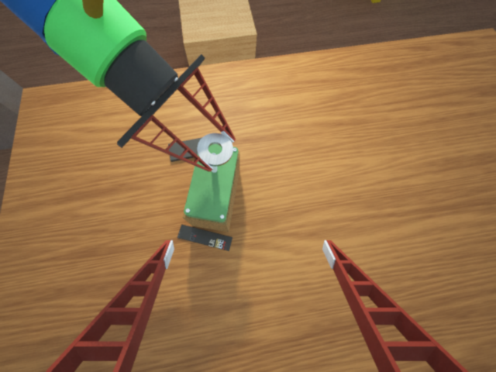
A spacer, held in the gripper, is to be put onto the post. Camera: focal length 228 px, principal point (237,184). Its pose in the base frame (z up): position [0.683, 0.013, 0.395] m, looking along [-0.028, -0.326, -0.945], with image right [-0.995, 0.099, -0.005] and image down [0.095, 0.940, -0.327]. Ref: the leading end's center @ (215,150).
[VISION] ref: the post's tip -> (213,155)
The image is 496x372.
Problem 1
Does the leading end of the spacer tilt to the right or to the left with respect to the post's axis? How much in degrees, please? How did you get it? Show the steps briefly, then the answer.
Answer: Leading end at (215,150)
10 mm back along its center line: (215,146)
If it were straight, that would be at (215,146)
The difference has a component of 0.0 px to the right
At about 0.86 px/mm, that's 0.0 / 0.86 = 0.0 mm
Its tail end leans asin(0.0 / 10) = 0° that way
So: 0°
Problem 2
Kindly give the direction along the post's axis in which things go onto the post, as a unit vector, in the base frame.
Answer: [0.08, -0.02, -1.00]
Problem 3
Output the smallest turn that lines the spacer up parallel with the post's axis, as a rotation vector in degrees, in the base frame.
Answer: [-1, 0, 0]
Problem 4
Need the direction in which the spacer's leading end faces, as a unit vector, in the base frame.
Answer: [0.08, -0.01, -1.00]
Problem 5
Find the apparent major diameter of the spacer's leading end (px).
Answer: 35 px
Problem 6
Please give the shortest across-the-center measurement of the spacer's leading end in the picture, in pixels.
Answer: 31 px
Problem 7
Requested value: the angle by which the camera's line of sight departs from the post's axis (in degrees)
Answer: 26°
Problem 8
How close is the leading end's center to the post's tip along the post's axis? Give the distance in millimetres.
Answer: Hard to tell from this far: roughly 0 to 29 mm. A closer look would settle it.
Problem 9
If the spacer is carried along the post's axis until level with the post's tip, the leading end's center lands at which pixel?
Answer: (215,153)
